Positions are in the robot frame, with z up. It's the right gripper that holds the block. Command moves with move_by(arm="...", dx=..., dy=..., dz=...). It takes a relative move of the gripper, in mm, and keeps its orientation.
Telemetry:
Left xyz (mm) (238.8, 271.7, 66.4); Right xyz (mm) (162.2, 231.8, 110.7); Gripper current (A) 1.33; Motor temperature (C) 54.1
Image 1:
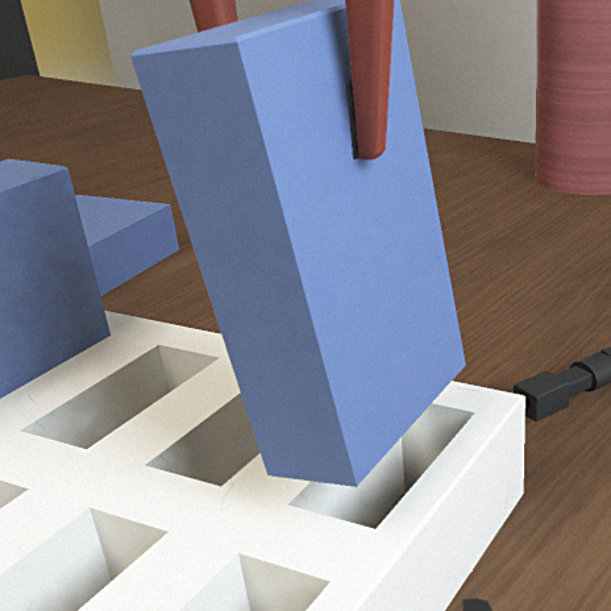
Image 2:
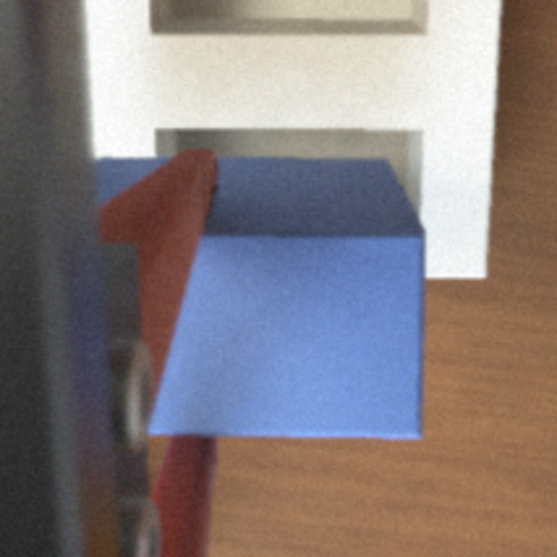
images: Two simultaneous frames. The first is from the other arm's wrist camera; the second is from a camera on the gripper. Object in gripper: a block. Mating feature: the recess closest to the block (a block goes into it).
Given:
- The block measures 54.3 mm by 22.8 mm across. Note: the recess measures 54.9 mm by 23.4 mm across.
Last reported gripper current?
1.33 A
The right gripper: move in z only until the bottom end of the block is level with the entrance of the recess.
move_by(arm="right", dx=0.0, dy=0.0, dz=-15.8)
